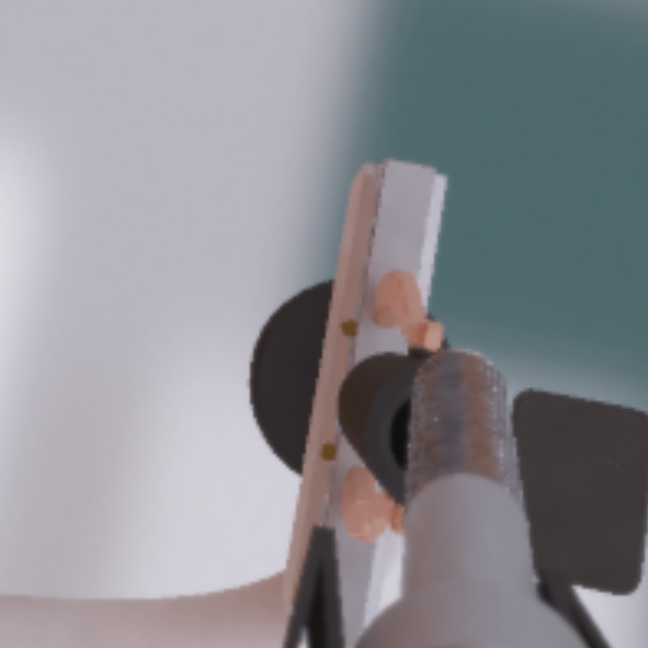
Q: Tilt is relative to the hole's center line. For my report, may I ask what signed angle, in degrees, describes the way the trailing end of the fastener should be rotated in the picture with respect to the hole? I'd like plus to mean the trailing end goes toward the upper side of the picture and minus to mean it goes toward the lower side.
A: +16°

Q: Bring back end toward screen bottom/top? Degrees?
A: Toward screen top, 16°

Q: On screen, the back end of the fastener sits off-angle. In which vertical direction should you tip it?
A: Up

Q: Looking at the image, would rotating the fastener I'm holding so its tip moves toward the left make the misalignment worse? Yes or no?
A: No

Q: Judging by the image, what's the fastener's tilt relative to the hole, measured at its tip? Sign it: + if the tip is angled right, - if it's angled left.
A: 9°

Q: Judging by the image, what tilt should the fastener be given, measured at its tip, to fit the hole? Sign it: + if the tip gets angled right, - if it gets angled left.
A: -9°

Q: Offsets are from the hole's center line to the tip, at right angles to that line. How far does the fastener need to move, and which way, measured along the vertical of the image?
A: 9 mm toward the bottom

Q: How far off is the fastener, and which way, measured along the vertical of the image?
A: 9 mm toward the top

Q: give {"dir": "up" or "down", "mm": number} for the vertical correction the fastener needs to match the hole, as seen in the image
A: {"dir": "down", "mm": 9}

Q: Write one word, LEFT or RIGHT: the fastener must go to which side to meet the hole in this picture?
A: LEFT

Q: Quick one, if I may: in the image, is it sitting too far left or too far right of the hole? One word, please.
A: right
